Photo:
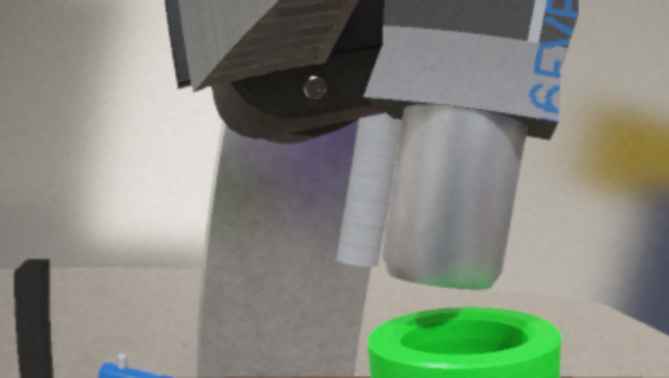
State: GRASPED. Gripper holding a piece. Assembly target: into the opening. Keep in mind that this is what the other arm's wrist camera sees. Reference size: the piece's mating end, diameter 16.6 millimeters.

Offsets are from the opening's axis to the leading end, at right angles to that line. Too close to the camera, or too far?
Too far.

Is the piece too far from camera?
Yes

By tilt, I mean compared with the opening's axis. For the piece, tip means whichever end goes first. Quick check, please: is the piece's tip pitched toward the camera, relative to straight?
Yes

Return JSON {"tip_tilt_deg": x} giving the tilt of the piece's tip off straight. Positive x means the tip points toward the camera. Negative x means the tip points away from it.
{"tip_tilt_deg": 4}

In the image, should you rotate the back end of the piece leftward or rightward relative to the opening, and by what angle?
Leftward, 10°

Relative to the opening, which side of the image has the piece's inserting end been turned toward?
Left

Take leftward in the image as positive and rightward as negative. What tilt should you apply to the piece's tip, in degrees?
-10°

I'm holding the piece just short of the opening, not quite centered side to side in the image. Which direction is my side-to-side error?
Leftward.
